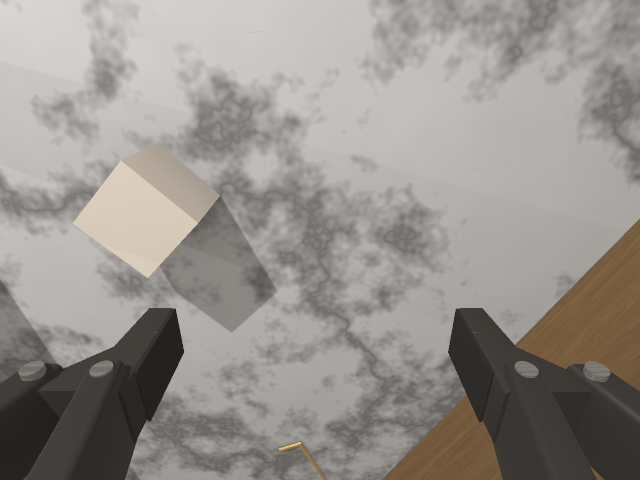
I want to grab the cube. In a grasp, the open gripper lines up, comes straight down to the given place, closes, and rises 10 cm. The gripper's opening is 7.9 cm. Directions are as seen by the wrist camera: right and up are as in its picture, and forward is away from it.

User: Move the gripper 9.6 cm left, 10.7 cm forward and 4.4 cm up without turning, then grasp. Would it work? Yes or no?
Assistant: Yes
